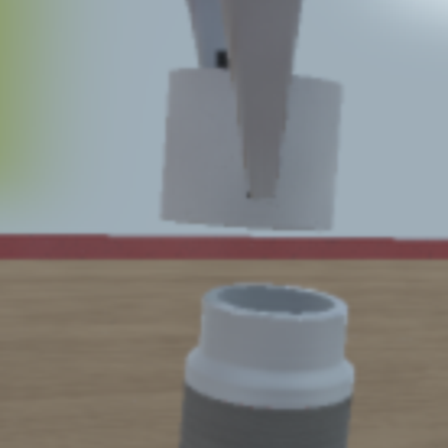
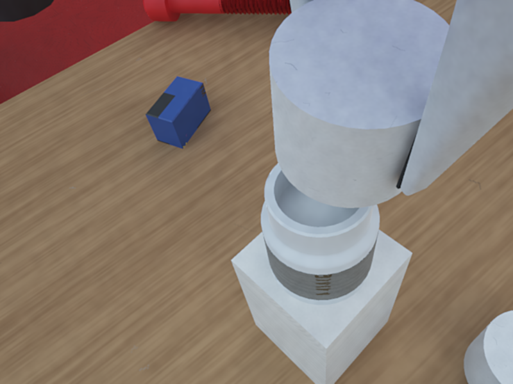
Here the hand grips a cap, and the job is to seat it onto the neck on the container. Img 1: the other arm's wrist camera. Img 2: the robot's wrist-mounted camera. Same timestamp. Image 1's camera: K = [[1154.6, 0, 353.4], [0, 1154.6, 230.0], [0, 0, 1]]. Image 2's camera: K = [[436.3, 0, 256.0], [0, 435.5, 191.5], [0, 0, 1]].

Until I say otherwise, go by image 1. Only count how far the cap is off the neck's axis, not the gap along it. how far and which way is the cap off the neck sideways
6.5 mm left
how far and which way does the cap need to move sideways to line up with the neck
6.5 mm right
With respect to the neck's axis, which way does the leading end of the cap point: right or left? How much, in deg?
1 deg right
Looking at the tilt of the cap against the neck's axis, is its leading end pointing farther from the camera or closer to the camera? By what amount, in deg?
7 deg closer
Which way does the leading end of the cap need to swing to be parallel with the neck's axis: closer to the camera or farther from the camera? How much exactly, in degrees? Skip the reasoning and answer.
7 deg farther
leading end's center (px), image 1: (246, 224)
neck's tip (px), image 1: (276, 299)
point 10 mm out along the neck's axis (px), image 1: (281, 245)
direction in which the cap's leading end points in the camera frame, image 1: [-0.07, 1.00, 0.04]
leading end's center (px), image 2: (347, 144)
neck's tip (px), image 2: (318, 188)
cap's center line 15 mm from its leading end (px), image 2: (355, 98)
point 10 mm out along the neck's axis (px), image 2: (318, 162)
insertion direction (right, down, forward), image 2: [0.12, 0.57, 0.81]
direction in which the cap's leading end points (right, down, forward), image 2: [0.08, 0.48, 0.87]
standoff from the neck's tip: 13.4 mm
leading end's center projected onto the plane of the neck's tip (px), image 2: (344, 180)
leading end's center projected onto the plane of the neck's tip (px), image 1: (240, 296)
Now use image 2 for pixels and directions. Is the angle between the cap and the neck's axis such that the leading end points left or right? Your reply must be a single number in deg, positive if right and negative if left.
-3
